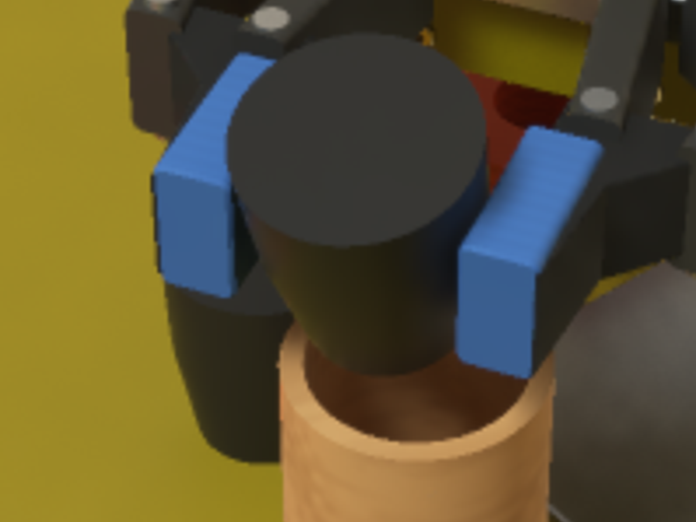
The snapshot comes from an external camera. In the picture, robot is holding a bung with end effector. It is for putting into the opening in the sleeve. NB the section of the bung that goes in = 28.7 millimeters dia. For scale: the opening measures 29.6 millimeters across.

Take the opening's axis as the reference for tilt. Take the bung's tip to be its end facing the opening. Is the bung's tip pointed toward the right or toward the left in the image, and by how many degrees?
Toward the right, 6°
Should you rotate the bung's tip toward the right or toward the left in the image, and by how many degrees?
Toward the left, 6°
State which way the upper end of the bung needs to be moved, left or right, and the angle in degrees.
Right, 6 degrees
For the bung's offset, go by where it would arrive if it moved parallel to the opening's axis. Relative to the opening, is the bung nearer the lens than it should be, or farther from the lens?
Nearer
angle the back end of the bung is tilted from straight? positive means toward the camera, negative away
+15°
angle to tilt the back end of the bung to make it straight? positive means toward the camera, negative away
-15°
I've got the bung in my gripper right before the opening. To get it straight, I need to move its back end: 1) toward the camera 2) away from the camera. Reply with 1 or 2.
2
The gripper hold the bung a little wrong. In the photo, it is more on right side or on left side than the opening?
Left side
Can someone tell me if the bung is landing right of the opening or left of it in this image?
It's landing left of it.
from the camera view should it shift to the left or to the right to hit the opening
to the right
